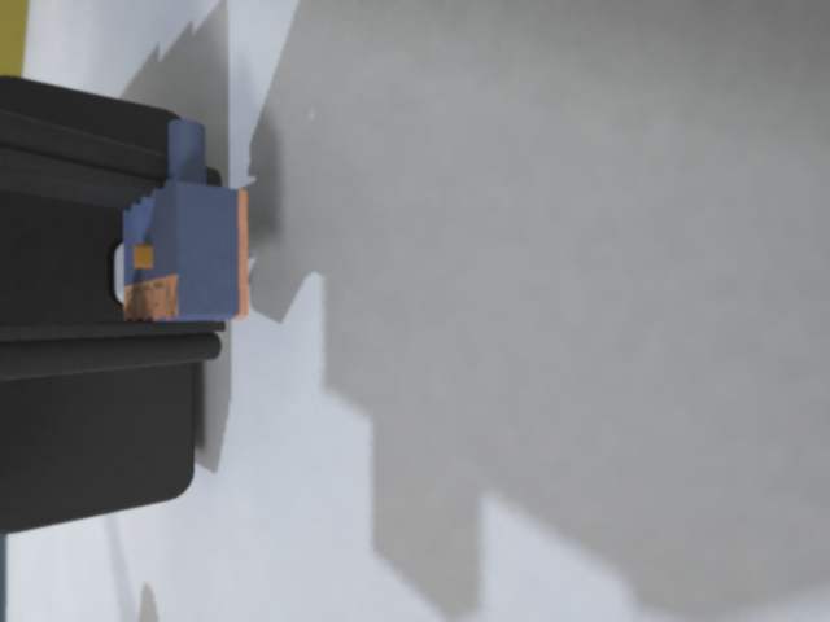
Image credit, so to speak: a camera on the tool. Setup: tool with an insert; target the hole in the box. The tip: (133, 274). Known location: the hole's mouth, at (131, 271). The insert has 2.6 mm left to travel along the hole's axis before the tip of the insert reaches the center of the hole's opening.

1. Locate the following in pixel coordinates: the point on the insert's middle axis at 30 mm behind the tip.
(206, 252)
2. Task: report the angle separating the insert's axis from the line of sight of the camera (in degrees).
14°
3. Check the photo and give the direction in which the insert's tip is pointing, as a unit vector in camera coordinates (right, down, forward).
[-0.64, 0.03, 0.77]
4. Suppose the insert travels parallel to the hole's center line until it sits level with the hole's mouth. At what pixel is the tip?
(129, 275)
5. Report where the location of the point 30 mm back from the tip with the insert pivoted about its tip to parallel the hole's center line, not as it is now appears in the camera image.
(207, 252)
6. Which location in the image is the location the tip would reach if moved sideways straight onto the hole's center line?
(136, 270)
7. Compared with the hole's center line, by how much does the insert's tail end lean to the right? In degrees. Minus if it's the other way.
0
